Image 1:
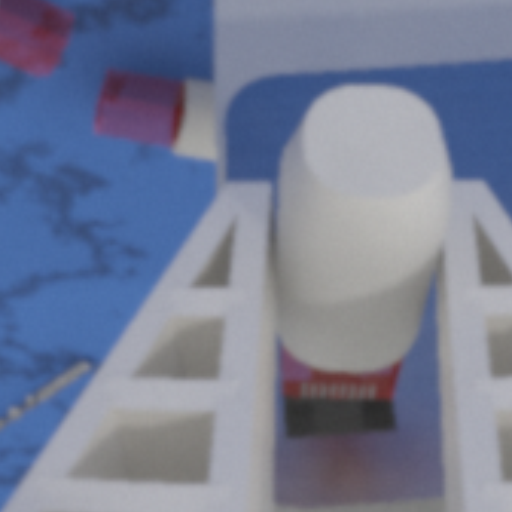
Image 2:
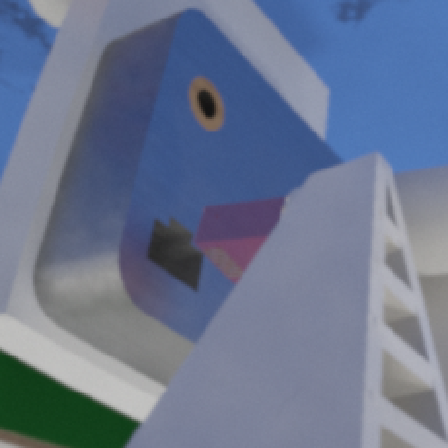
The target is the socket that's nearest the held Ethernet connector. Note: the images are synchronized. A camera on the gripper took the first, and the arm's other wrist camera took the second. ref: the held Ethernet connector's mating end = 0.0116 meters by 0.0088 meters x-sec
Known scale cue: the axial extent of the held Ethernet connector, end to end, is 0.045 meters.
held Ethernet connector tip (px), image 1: (336, 370)
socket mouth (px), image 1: (338, 405)
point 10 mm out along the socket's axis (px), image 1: (336, 364)
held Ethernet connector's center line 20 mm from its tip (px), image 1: (349, 286)
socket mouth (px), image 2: (176, 255)
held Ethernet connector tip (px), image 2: (218, 245)
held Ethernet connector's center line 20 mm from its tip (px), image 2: (334, 233)
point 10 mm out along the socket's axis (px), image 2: (225, 244)
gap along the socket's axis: 8.5 mm
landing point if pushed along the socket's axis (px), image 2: (176, 255)
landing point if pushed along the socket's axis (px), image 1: (338, 405)

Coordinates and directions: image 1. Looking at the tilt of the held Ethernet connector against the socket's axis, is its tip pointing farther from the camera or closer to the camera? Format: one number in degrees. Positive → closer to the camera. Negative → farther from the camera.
-5

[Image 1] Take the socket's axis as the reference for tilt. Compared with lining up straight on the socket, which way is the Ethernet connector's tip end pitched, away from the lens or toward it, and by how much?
Away from the lens, 5°

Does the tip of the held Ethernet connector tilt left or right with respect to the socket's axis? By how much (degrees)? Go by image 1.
5 deg left

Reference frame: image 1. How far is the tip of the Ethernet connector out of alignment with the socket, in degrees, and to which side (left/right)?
5 degrees, left

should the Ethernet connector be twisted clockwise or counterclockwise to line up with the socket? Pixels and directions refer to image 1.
counterclockwise
